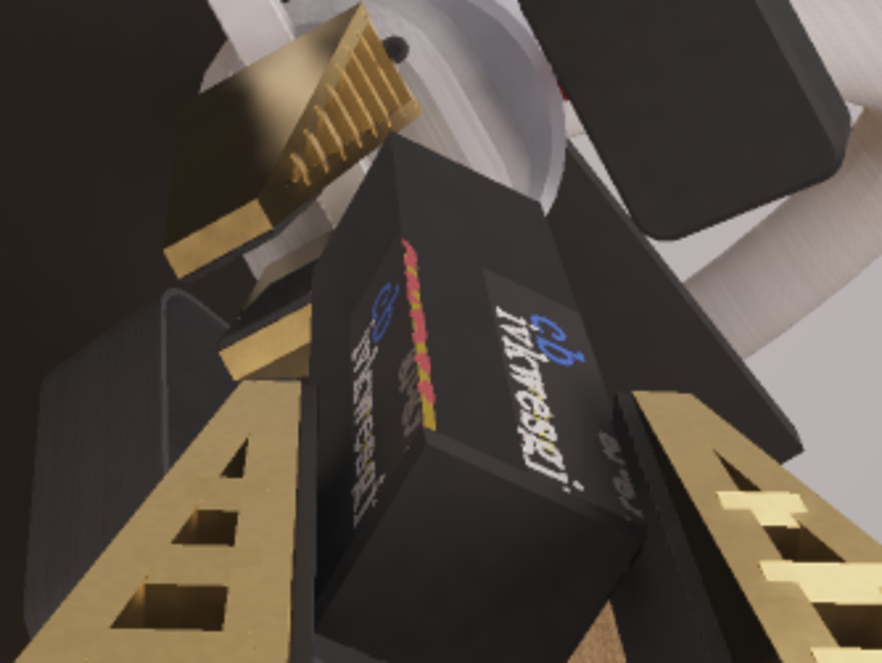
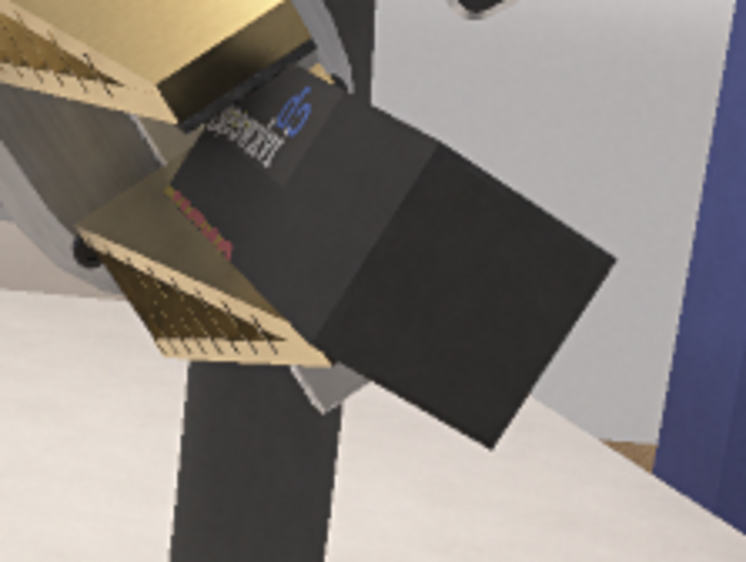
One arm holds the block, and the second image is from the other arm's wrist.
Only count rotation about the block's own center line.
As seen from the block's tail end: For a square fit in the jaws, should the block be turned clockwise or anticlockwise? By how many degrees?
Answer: 25° anticlockwise

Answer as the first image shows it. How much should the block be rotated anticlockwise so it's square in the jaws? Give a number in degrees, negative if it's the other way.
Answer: 25

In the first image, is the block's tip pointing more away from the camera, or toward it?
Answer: away

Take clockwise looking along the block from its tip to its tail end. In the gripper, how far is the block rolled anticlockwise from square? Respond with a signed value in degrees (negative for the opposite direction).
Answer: 25

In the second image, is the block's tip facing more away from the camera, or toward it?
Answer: toward

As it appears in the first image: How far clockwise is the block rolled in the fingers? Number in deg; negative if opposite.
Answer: 25
